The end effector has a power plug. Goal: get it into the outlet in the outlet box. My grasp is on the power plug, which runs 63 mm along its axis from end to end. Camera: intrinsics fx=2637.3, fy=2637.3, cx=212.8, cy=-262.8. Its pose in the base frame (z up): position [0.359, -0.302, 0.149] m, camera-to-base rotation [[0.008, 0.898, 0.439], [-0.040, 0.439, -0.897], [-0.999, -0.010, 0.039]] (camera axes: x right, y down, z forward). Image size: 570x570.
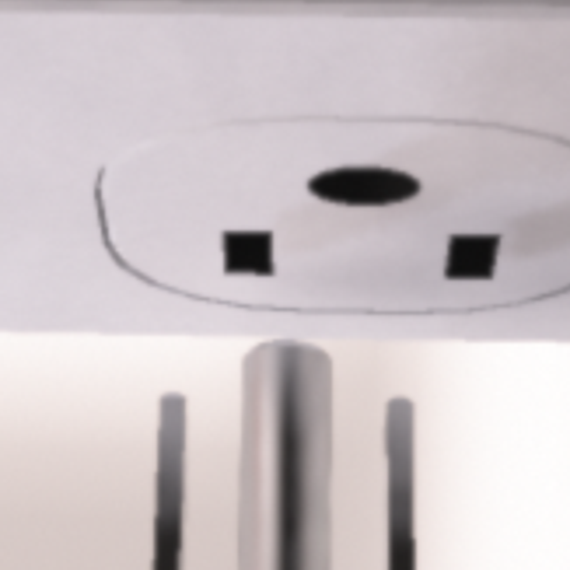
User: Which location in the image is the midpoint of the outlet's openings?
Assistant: (361, 224)
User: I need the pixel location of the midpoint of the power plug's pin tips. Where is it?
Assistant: (286, 382)
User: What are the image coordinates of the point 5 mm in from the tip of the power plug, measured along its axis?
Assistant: (285, 473)
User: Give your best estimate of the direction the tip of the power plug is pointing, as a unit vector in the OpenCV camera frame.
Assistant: [0.03, -0.86, 0.50]
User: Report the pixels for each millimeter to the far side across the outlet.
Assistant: 6.2
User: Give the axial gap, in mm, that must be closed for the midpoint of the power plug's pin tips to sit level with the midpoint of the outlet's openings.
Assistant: 8 mm
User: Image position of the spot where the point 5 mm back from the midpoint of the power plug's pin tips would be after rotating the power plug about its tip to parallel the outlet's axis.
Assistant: (285, 473)
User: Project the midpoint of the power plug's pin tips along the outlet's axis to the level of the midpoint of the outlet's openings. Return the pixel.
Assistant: (288, 249)
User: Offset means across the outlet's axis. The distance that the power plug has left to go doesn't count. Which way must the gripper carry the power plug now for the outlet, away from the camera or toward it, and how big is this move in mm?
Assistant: Toward the camera, 4 mm.
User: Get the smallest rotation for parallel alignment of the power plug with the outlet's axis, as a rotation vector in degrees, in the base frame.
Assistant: [0, 0, 0]
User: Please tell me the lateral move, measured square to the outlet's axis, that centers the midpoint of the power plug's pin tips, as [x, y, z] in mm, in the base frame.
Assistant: [-3.6, 2.4, -4.0]
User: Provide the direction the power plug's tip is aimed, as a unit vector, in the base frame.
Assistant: [-0.55, -0.83, 0.00]
